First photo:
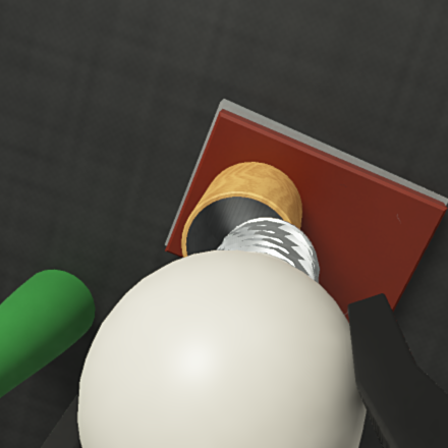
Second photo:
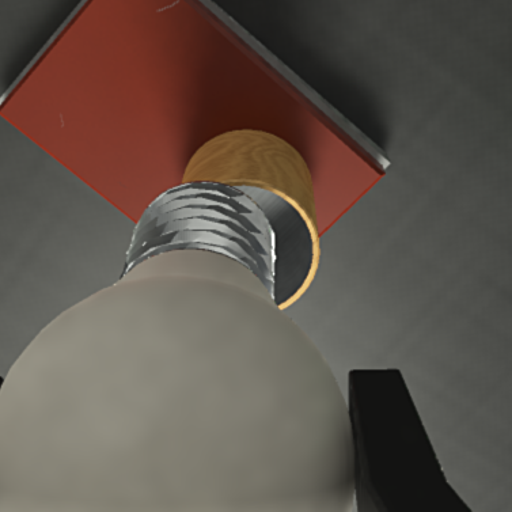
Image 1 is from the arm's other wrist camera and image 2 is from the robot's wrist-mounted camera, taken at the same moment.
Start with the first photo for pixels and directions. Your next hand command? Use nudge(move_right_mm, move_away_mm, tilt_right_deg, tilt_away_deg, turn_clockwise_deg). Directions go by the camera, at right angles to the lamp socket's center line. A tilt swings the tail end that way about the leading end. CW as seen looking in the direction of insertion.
nudge(-8.1, -0.1, 2, 2, 0)
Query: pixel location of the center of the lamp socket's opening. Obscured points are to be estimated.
[239, 247]
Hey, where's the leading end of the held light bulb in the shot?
[268, 264]
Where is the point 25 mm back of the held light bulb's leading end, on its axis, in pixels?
[253, 308]
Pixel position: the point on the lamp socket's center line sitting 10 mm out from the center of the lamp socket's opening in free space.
[233, 263]
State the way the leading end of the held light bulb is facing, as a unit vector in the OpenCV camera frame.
[0.06, -0.22, 0.97]
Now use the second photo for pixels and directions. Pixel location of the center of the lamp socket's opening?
[241, 252]
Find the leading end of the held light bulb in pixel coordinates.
[205, 240]
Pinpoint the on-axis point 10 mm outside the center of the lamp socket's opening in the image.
[239, 277]
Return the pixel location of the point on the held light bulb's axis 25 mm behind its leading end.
[193, 319]
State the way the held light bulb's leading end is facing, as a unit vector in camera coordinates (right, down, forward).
[0.00, -0.38, 0.93]
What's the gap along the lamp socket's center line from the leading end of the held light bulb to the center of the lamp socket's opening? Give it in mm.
4.8 mm
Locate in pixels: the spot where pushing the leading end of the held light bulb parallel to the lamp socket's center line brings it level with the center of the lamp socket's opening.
[207, 229]
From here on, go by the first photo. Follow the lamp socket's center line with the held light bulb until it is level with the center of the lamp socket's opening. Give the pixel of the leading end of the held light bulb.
[269, 256]
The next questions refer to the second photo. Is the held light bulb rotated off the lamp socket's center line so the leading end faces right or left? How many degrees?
1° left
